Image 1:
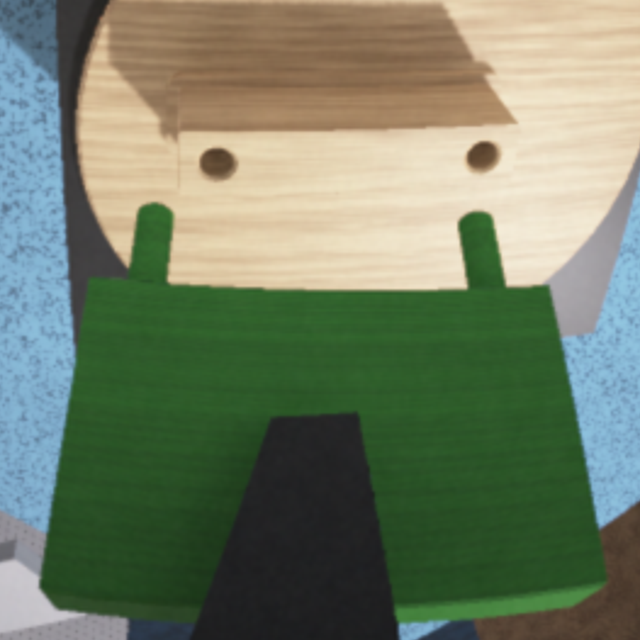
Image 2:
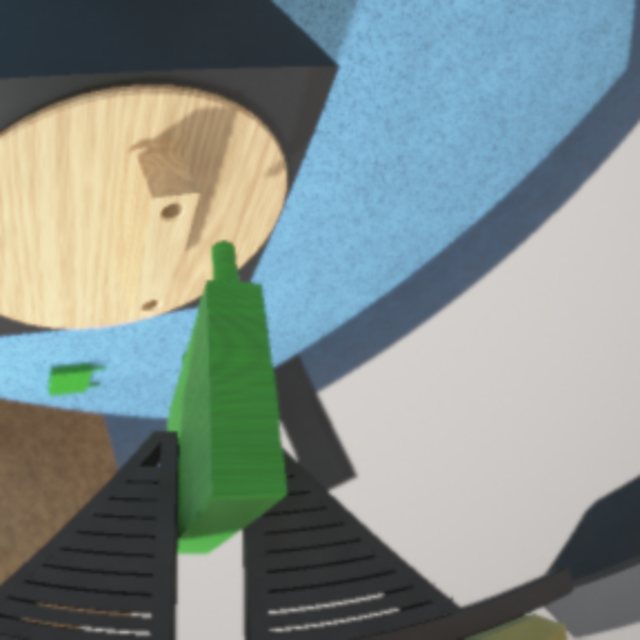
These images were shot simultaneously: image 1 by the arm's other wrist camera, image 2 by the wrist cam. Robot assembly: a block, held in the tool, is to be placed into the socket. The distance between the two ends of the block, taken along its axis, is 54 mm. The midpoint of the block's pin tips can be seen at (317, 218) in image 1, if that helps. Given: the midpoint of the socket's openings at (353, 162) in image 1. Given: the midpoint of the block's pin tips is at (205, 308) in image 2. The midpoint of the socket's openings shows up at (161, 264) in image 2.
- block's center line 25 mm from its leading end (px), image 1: (322, 381)
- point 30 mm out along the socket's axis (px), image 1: (395, 276)
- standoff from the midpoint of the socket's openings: 0.021 m
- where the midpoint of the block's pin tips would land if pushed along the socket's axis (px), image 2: (179, 242)
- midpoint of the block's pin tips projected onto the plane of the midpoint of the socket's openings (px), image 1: (298, 143)
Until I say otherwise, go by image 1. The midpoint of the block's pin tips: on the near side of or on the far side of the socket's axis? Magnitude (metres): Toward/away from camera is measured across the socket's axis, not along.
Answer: near side, 0.007 m
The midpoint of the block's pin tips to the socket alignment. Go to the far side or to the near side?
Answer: far side
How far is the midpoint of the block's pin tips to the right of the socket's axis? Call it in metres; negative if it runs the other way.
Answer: -0.007
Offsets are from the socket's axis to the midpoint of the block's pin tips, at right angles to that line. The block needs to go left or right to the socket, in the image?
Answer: Right
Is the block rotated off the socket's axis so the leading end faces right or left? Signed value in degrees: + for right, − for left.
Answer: 11
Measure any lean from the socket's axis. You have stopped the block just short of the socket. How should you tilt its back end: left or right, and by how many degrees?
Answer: Right, 11°
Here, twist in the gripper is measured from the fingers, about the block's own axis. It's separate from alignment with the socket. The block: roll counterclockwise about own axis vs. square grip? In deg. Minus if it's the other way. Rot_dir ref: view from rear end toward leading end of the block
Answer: -11
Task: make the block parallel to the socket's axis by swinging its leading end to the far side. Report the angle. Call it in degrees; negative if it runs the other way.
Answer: 16
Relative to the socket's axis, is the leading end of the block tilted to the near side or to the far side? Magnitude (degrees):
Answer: near side, 16°
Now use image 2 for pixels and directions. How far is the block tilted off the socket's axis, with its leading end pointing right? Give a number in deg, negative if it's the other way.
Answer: 16
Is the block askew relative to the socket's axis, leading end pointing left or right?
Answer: right
